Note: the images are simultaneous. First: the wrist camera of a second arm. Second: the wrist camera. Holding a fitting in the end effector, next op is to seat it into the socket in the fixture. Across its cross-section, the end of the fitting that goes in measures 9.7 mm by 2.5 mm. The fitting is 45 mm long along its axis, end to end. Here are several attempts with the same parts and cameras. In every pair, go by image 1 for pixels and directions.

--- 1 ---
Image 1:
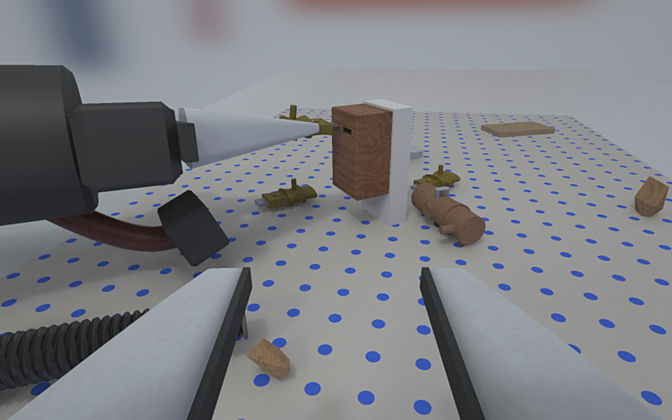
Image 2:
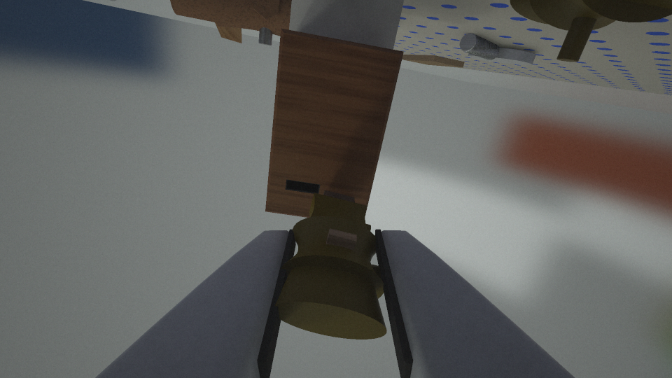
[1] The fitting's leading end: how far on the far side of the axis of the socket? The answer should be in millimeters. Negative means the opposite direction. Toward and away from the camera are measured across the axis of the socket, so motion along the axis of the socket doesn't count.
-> 11.0

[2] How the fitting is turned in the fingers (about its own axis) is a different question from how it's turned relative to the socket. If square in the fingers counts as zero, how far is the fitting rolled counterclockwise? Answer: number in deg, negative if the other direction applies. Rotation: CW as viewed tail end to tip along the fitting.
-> -15

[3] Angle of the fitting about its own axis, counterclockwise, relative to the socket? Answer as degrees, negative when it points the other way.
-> -5

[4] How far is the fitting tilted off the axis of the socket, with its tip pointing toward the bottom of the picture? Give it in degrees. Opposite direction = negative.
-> 5

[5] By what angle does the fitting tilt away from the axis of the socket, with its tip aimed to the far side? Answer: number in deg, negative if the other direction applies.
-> 4
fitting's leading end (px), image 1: (336, 126)
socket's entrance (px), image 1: (347, 130)
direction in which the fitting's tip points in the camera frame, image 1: [0.86, -0.12, 0.49]

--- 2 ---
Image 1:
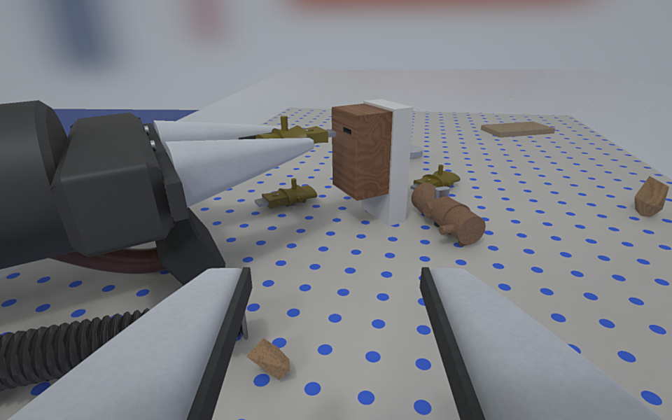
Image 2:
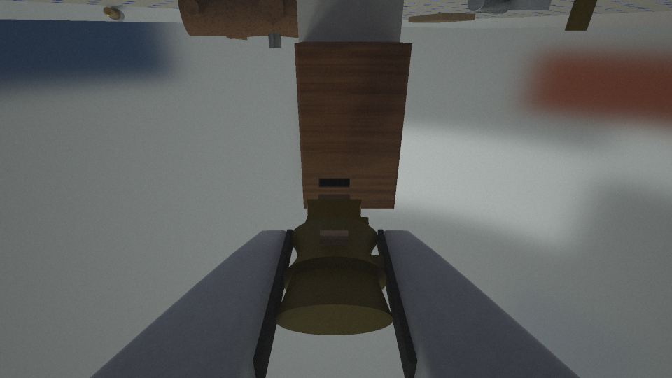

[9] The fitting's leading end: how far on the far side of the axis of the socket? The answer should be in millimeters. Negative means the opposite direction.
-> 0.0

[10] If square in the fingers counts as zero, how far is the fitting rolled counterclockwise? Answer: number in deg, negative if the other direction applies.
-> 0

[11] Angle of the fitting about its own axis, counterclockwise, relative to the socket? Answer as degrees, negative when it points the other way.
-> 0

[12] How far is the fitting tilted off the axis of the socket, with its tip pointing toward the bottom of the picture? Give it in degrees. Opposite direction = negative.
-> 0

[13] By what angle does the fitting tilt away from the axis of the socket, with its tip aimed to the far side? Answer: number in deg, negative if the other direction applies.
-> 0
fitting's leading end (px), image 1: (332, 132)
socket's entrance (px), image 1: (347, 130)
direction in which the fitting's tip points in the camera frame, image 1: [0.88, -0.21, 0.42]
